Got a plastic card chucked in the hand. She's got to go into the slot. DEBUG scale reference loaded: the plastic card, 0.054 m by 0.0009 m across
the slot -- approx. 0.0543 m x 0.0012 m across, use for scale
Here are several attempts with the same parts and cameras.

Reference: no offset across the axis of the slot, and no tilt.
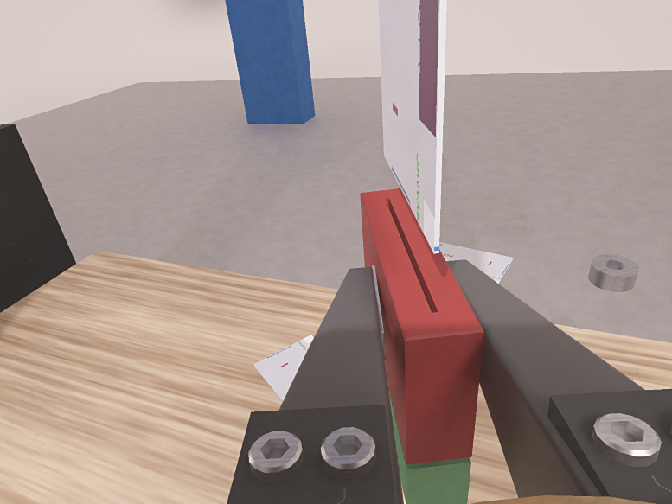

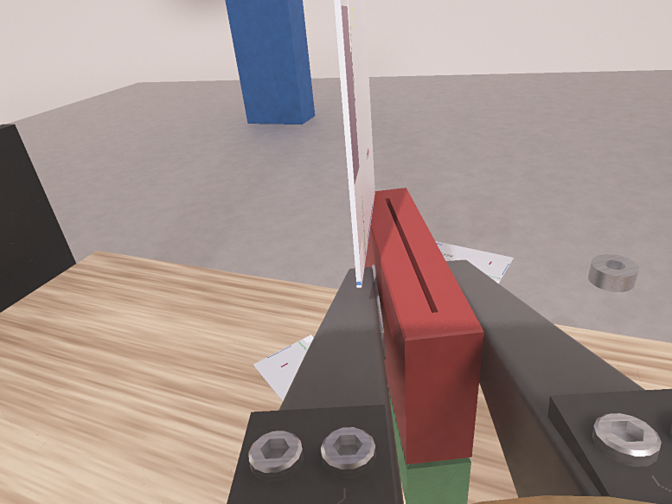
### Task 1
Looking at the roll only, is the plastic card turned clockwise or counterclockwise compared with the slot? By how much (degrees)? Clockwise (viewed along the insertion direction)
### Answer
11° clockwise
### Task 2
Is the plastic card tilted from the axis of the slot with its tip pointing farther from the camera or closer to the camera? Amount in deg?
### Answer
4° closer
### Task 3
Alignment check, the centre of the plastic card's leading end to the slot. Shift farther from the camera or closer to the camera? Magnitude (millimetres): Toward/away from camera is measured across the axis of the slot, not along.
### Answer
3.0 mm closer
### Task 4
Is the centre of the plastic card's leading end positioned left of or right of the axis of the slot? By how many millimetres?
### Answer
9.0 mm left
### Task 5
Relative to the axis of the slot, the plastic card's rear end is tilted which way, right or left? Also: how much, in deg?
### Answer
0°
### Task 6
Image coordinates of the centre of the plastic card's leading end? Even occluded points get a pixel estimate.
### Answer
[367, 230]
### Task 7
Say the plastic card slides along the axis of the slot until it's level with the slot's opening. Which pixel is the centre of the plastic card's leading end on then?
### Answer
[368, 238]
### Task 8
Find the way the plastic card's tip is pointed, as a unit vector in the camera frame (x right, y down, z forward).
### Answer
[0.10, 0.88, 0.46]

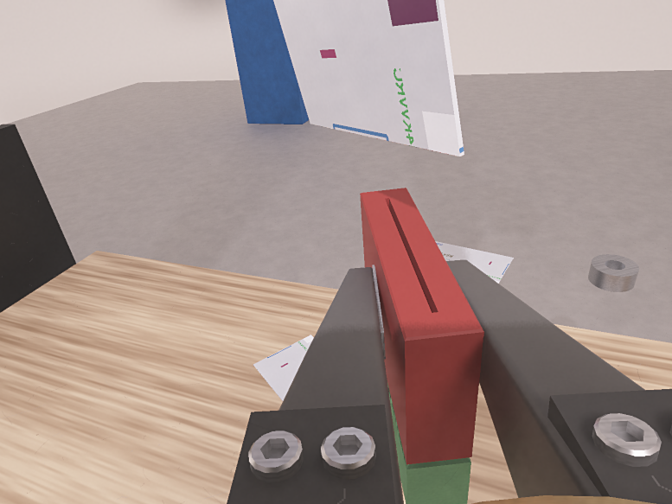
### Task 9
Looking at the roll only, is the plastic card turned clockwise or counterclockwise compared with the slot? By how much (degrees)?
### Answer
26° counterclockwise
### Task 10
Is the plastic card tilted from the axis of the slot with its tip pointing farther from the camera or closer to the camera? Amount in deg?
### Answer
1° farther
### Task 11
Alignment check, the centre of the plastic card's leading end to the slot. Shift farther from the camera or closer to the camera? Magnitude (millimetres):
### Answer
1.3 mm farther
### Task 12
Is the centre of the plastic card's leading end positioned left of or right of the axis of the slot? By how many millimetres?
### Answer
7.2 mm left
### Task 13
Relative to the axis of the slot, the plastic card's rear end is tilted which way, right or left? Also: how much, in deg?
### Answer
10° left
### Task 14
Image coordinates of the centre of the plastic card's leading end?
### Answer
[370, 136]
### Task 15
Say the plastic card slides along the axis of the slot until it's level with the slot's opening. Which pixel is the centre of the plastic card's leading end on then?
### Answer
[375, 247]
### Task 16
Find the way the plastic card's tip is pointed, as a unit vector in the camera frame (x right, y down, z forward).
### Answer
[0.27, 0.82, 0.50]

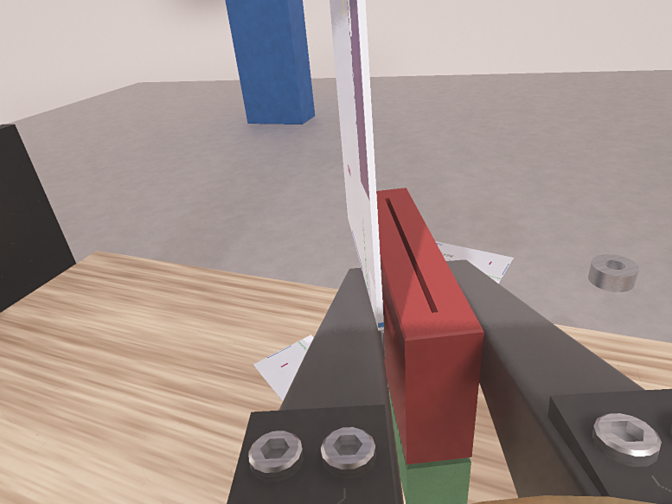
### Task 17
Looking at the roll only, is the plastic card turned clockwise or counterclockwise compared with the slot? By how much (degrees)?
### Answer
0°
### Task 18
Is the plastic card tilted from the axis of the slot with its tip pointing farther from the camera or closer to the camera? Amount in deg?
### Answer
7° closer
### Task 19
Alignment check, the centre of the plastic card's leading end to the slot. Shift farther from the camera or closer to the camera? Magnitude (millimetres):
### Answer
16.2 mm farther
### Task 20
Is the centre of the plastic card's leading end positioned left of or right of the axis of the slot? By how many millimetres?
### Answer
9.9 mm left
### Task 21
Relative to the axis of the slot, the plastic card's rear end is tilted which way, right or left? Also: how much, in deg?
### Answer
1° left
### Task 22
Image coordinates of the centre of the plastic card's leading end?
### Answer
[361, 260]
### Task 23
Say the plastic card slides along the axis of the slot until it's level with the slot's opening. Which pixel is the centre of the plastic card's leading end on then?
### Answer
[362, 282]
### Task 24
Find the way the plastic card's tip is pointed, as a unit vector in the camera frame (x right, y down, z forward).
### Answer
[0.10, 0.91, 0.40]
